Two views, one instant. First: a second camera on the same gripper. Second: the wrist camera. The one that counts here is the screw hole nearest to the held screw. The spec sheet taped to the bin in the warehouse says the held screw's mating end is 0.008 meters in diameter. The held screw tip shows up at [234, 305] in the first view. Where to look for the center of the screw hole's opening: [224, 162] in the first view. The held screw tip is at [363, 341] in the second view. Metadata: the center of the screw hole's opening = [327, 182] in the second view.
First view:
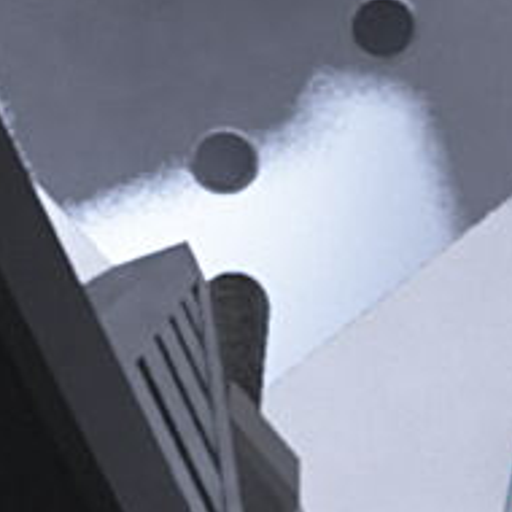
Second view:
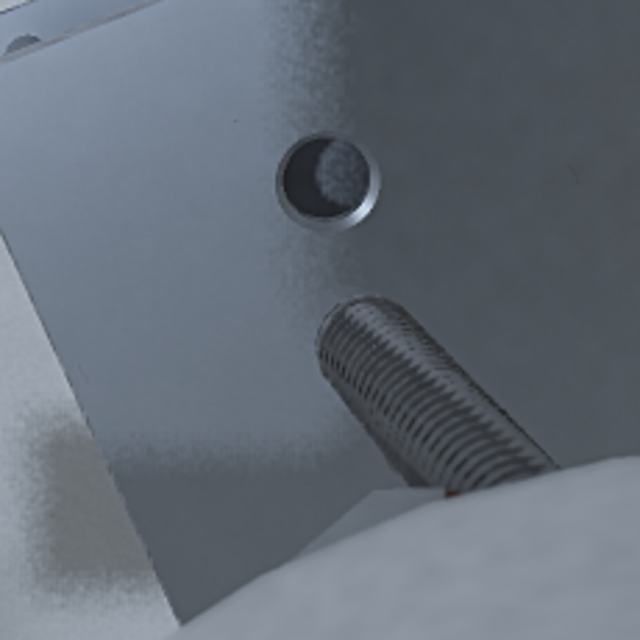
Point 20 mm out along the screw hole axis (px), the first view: [224, 214]
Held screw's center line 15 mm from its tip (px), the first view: [224, 353]
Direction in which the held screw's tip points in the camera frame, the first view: [0.13, -0.02, 0.99]
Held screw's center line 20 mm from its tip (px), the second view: [456, 447]
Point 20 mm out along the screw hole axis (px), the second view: [351, 246]
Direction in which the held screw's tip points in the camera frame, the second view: [-0.31, -0.18, 0.93]
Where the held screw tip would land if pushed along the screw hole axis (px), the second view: [310, 186]
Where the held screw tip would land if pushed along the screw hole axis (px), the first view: [231, 171]

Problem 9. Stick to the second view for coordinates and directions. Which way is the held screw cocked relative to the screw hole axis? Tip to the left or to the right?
Left

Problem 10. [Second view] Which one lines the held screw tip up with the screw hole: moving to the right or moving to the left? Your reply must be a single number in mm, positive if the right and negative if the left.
1.7

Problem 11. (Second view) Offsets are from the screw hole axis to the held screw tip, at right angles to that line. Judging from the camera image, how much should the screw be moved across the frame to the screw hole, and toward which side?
1.7 mm toward the right
